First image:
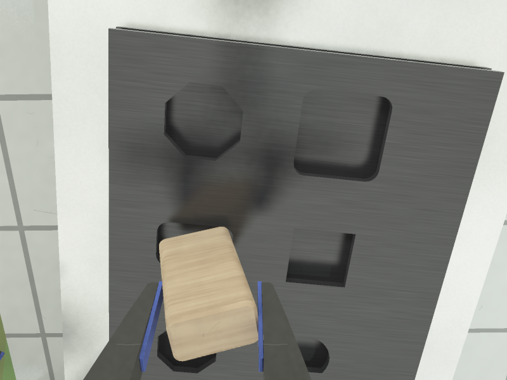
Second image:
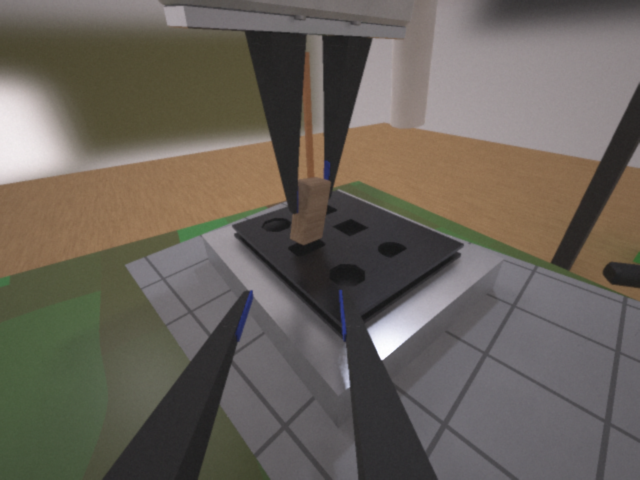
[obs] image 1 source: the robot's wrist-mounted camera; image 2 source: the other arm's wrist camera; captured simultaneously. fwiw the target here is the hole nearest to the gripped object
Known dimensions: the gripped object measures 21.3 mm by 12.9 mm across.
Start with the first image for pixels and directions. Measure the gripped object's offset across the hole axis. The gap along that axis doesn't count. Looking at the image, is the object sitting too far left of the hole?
No
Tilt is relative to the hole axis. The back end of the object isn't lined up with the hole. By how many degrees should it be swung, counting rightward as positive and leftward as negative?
-12°
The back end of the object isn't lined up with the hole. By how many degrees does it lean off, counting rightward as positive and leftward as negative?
+12°
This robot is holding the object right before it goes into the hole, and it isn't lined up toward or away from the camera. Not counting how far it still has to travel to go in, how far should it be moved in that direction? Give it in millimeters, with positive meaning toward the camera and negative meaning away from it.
-1.7 mm
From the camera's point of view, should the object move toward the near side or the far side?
Toward the far side.
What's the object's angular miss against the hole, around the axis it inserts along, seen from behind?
14 degrees counterclockwise
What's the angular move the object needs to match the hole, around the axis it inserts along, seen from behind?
14 degrees clockwise
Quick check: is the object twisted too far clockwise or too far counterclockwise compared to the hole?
counterclockwise
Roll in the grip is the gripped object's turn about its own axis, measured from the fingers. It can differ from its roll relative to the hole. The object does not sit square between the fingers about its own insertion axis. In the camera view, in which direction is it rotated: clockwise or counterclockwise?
Counterclockwise
